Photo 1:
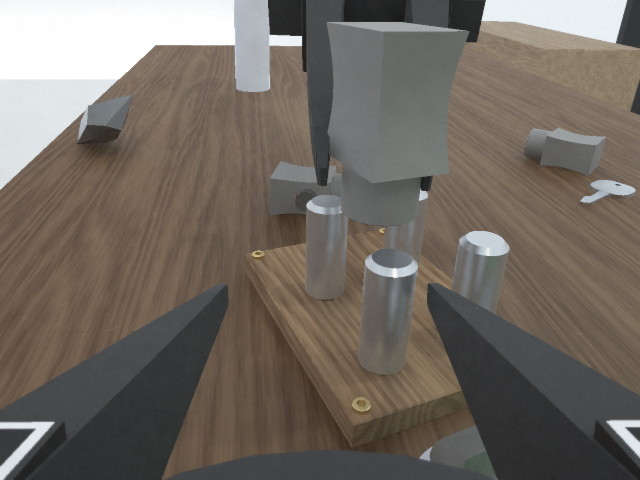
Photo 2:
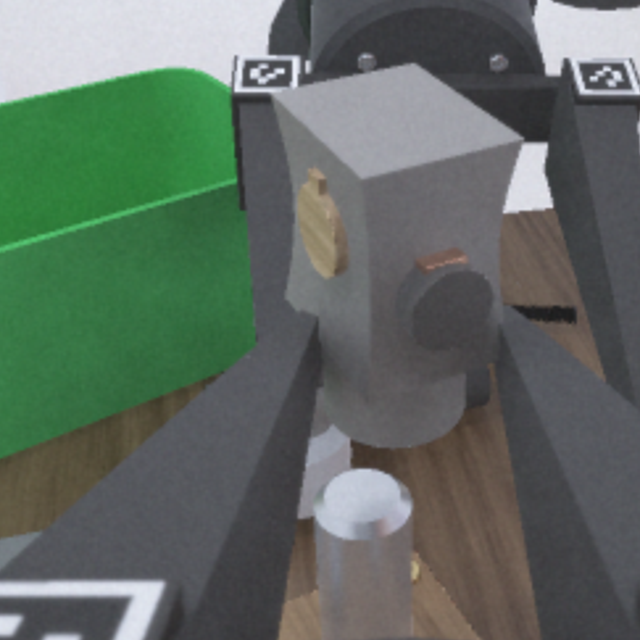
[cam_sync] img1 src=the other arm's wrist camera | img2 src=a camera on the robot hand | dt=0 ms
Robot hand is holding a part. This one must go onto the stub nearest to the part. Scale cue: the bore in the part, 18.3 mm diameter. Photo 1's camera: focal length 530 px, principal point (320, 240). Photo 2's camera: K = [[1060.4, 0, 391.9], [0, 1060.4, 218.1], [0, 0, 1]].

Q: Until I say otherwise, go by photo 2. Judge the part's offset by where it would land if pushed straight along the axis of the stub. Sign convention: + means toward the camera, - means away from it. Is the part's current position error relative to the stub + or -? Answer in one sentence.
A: The error is -.
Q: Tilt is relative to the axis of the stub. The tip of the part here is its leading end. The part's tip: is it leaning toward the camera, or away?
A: away
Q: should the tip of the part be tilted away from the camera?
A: no
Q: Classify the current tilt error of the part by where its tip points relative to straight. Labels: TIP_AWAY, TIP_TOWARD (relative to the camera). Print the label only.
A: TIP_AWAY
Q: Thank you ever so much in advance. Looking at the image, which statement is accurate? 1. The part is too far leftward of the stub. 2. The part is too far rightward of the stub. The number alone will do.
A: 2
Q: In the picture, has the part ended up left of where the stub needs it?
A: No
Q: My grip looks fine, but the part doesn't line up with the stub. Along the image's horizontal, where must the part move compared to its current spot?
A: To the left of it.
